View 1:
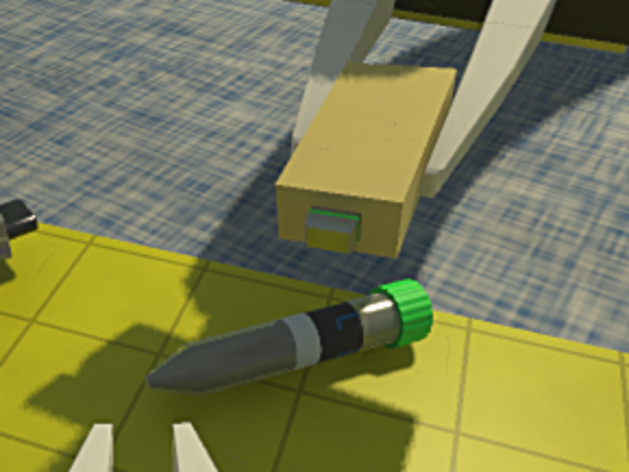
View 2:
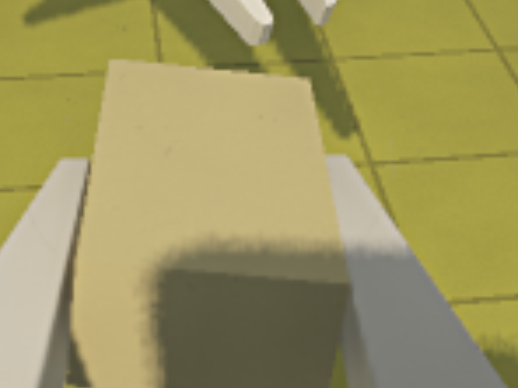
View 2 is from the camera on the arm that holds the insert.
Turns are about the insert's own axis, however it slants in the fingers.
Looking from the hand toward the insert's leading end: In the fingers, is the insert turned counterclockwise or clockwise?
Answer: Clockwise
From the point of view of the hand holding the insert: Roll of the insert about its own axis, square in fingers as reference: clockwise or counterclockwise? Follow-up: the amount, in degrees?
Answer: Clockwise, 7°
